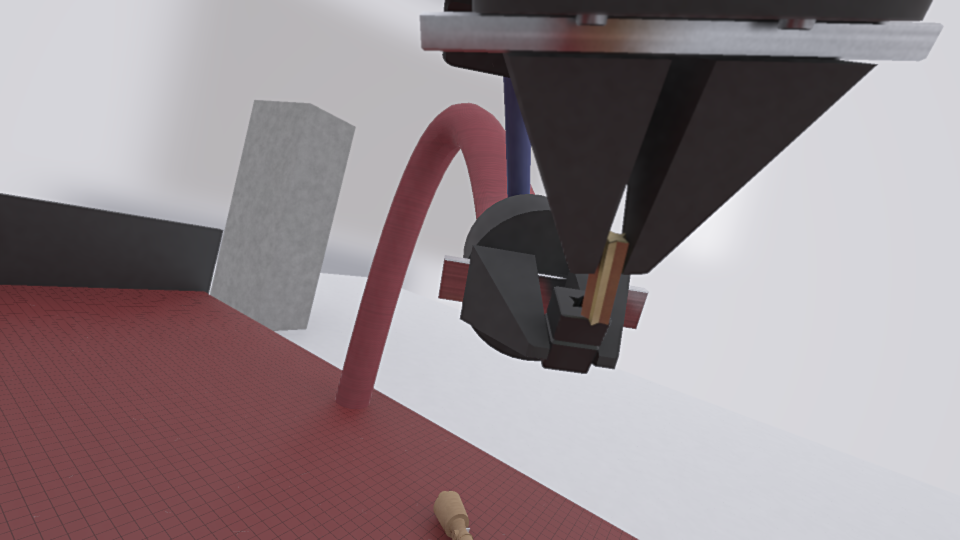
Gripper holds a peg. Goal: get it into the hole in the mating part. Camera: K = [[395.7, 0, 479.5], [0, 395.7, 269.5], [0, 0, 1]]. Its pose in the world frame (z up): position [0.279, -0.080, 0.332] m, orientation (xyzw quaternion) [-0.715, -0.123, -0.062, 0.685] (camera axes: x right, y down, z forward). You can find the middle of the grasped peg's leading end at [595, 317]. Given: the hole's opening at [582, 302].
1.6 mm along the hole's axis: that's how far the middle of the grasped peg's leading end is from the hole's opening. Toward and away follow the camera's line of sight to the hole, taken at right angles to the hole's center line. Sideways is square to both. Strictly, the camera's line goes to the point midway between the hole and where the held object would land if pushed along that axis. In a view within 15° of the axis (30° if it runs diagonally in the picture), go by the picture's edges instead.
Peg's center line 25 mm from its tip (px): [612, 243]
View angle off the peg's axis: 53 deg
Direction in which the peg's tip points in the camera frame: [-0.02, 0.84, 0.54]
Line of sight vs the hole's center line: 58 deg
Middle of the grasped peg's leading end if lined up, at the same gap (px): [583, 299]
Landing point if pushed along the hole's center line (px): [593, 321]
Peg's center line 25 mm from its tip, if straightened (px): [627, 244]

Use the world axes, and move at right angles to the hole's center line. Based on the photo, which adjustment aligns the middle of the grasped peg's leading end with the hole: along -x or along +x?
-x

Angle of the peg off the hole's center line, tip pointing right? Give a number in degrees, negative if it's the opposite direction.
8

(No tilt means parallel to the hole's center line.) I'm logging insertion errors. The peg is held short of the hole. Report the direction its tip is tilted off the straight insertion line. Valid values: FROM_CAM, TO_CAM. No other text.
FROM_CAM

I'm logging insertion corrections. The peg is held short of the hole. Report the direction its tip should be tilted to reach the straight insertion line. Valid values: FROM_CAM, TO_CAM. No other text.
TO_CAM

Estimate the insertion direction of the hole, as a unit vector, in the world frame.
[0.00, 0.48, -0.88]

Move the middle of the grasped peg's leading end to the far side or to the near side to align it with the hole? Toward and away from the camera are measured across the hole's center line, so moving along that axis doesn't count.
Far side

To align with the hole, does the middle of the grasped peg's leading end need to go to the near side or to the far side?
Far side

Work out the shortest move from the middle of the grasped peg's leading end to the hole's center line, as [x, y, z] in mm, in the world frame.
[-3.4, 7.3, 4.0]

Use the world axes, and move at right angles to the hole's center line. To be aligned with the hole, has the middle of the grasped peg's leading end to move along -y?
No

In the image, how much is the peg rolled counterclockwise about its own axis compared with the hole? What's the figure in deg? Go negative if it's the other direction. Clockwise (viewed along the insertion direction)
23

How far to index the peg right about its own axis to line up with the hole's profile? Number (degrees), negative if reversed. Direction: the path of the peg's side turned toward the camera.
-23

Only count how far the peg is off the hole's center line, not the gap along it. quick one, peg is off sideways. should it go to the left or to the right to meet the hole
to the left
